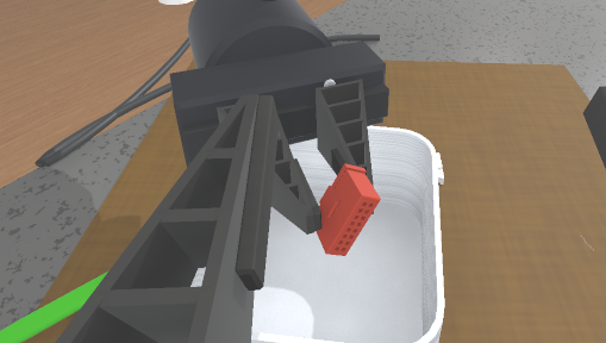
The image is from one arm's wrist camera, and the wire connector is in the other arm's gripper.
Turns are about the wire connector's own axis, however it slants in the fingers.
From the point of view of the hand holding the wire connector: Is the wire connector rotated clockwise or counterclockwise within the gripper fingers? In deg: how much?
31° counterclockwise
